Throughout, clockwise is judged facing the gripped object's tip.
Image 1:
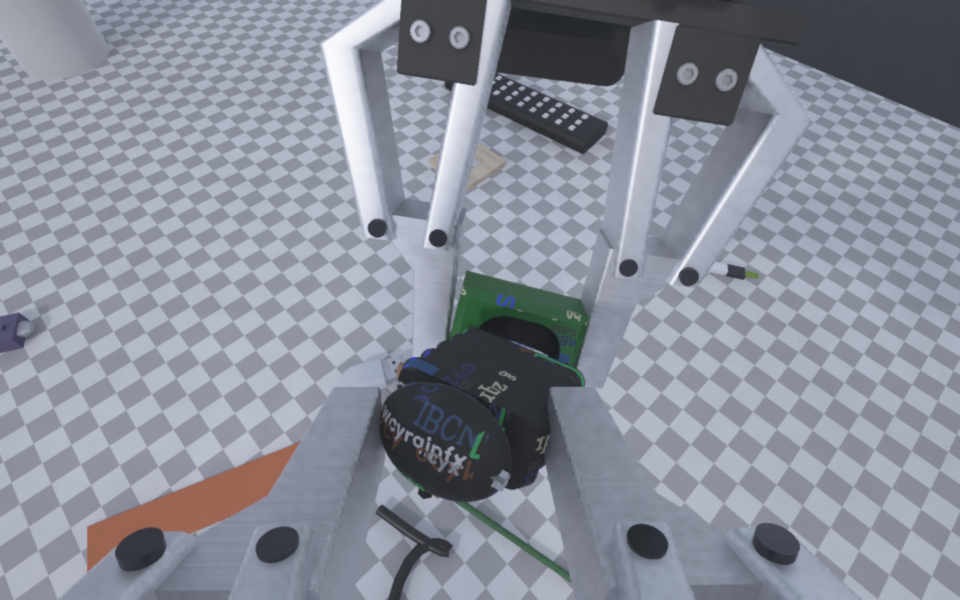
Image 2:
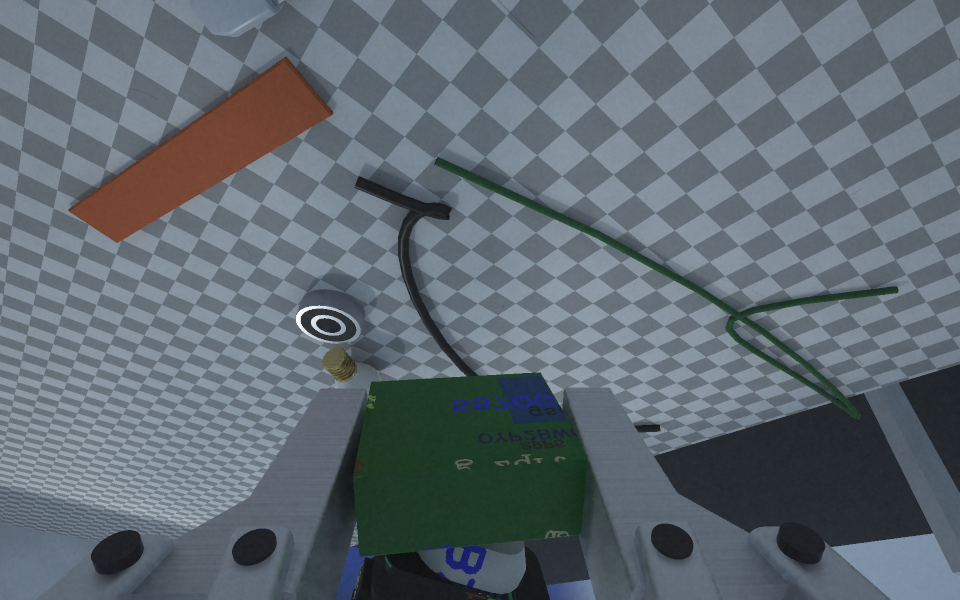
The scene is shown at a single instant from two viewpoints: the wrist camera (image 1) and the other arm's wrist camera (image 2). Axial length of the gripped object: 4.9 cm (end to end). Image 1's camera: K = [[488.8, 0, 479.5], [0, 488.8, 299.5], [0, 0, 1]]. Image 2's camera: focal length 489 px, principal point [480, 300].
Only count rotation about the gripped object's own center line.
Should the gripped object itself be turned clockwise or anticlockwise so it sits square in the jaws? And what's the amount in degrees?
14 degrees clockwise
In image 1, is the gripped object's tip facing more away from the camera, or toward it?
away
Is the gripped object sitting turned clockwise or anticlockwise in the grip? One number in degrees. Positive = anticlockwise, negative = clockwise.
14
